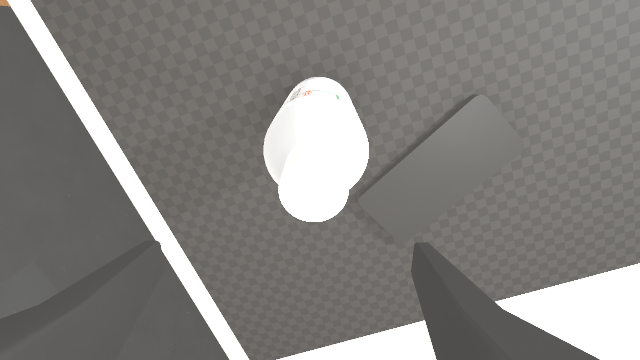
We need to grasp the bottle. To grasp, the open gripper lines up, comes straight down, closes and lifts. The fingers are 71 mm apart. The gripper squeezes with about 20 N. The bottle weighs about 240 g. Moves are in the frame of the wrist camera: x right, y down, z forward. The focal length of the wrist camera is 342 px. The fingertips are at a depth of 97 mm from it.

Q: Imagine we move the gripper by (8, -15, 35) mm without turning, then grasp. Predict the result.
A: The fingers miss it, and close on air.

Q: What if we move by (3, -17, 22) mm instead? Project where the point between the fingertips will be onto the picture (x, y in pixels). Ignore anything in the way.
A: (303, 194)

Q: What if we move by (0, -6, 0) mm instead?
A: (287, 235)

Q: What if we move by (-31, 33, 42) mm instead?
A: (221, 313)

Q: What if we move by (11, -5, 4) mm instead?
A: (324, 237)

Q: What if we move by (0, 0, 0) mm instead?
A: (287, 256)

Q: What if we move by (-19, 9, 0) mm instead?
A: (221, 287)

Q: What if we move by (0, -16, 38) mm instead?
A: (296, 194)
